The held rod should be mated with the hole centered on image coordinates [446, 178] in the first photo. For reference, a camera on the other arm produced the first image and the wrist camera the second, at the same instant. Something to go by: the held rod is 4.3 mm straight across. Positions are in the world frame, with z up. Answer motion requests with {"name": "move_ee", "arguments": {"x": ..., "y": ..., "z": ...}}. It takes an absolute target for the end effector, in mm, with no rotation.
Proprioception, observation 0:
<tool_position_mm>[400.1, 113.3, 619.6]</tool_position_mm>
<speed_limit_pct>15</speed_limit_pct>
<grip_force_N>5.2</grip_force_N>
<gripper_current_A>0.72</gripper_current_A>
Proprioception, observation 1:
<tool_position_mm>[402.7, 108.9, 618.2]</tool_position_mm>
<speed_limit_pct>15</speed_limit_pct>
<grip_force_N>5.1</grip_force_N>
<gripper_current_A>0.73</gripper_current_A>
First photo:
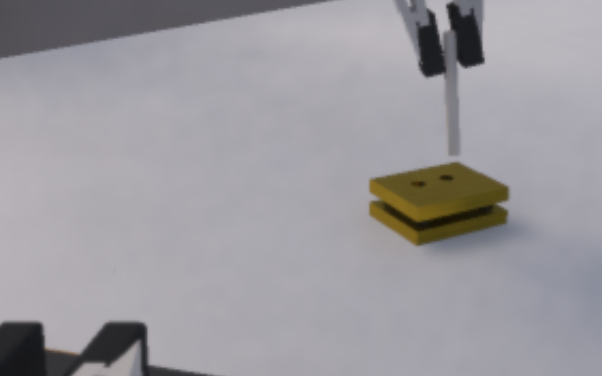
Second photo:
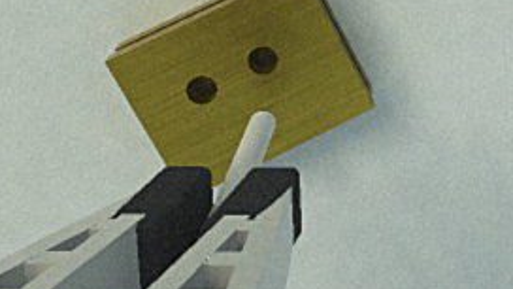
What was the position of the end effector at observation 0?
[400.1, 113.3, 619.6]
